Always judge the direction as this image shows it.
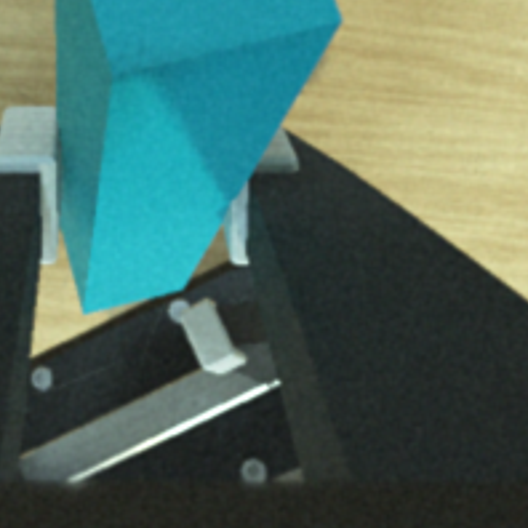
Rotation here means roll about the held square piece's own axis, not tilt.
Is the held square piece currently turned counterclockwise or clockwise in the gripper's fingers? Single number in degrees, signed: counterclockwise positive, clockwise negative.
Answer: 15
